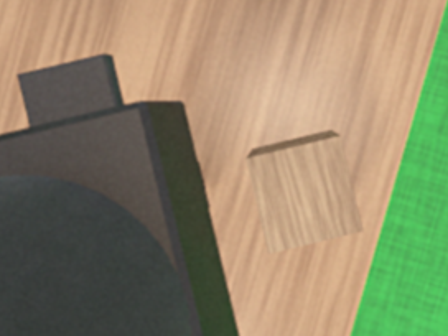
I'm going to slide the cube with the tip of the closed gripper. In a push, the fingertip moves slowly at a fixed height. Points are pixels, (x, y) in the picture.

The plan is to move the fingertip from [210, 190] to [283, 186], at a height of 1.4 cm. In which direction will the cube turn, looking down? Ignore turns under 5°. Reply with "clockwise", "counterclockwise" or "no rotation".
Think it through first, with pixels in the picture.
In the picture, it goes mostly right.
The center of mass is at [302, 186].
The push's line passes through the center of mass.
Pushing right, through the center of mass, slides it with almost no turn.
Answer: no rotation
